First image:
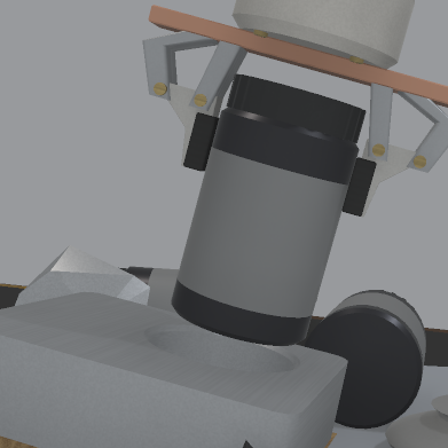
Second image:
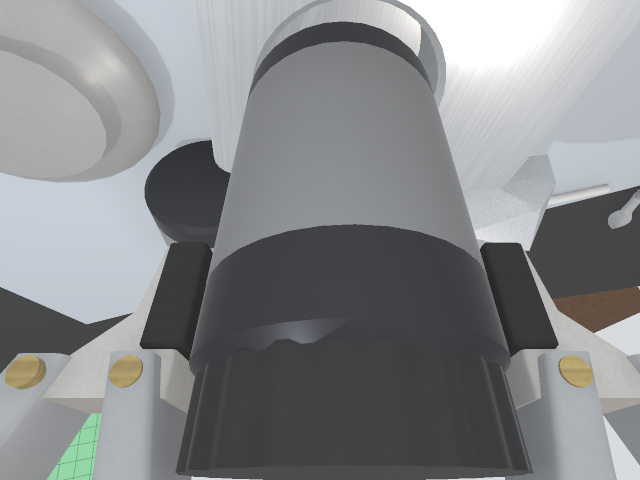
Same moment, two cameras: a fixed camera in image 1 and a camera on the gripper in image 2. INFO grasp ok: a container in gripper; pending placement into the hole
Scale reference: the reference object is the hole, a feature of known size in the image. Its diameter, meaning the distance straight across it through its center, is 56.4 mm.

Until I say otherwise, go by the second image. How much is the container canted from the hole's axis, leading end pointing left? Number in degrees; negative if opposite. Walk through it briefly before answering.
Leading end at (339, 113)
50 mm back along its center line: (343, 258)
If it were straight, that would be at (358, 260)
The difference has a component of 13.5 px left
At about 4.69 px/mm, that's 13.5 / 4.69 = 2.9 mm
Its back end leans asin(2.9 / 50) = 3° that way, so its leading end points right
=> -3
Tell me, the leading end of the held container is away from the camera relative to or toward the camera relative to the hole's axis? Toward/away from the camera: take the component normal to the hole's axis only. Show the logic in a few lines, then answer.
The second image: leading end at (339, 113), hole at (349, 99)
The first image: leading end at (237, 323), hole at (222, 346)
Let g be the gap along the axis, d the offset away from the second image's camera, and s the offset to the right in the second image
s ≈ -3.4 mm
In the second image it looks 3.3 mm out along the axis: 0.58 g + 0.82 d + 0.02 s = 3.3
In the first image it looks 9.7 mm out along the axis: 0.97 g + 0.23 d - 0.01 s = 9.7
Solving: g = 10.8 mm, d = -3.5 mm
=> Toward
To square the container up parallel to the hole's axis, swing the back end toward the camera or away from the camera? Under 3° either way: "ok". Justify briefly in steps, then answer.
Leading end at (339, 113)
50 mm back along its center line: (343, 258)
If it were straight, that would be at (358, 260)
The difference has a component of 4.3 px toward the camera
At about 2.38 px/mm, that's 4.3 / 2.38 = 1.8 mm
Its back end leans asin(1.8 / 50) = 2° that way, so its leading end points away from the camera
=> ok
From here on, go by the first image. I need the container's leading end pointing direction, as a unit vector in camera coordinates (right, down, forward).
[-0.27, 0.96, 0.11]
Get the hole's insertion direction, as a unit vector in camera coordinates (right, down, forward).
[-0.21, 0.97, 0.08]
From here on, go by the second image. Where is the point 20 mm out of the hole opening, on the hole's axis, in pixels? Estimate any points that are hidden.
(355, 142)
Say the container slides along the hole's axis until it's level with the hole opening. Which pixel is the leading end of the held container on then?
(336, 91)
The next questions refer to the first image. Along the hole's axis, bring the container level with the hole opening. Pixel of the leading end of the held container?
(231, 350)
